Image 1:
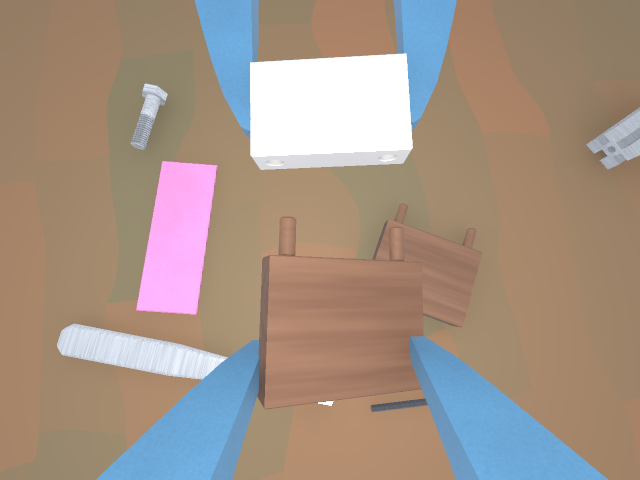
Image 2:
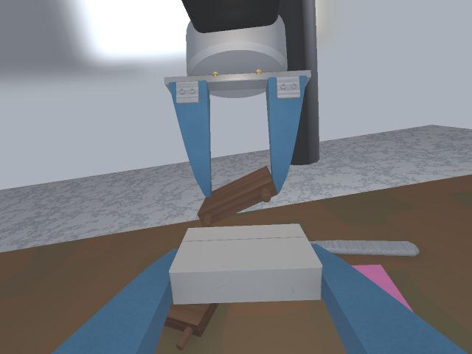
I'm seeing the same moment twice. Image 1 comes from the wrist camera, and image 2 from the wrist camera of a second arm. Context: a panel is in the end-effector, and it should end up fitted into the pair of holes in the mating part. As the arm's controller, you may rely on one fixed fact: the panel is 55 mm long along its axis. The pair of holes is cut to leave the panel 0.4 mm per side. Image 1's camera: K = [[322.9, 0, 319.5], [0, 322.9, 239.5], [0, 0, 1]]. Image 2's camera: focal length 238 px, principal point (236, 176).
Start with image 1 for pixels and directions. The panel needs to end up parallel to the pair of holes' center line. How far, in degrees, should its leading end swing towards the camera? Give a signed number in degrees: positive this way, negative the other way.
+1
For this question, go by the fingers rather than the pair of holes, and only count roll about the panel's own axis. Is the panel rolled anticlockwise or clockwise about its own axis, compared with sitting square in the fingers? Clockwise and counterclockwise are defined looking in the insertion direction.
clockwise
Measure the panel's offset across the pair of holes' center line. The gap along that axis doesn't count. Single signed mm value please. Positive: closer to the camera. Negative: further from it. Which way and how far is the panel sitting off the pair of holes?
4.2
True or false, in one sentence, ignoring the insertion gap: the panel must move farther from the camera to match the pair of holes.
True, it must move farther from the camera.
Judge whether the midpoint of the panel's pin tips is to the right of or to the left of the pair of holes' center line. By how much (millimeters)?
4.4 mm right
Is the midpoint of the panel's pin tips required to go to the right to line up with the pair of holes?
no
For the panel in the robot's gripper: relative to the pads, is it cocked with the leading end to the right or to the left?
right
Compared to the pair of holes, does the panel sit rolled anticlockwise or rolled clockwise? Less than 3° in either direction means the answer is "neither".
clockwise
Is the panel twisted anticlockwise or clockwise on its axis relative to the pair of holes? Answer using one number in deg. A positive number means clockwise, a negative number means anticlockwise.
+24
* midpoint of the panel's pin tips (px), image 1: (345, 222)
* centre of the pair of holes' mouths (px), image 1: (331, 160)
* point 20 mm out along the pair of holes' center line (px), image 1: (332, 214)
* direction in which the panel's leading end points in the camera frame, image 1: [0.02, -0.99, 0.13]
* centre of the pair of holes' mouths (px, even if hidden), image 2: (243, 238)
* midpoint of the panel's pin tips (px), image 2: (235, 212)
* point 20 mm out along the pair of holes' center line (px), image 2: (243, 221)
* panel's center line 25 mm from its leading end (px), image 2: (237, 198)
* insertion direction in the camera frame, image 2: [-0.01, 0.25, -0.97]
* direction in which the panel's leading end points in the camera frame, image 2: [-0.05, 0.27, -0.96]
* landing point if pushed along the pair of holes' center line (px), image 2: (234, 231)
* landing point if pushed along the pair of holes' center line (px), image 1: (343, 155)
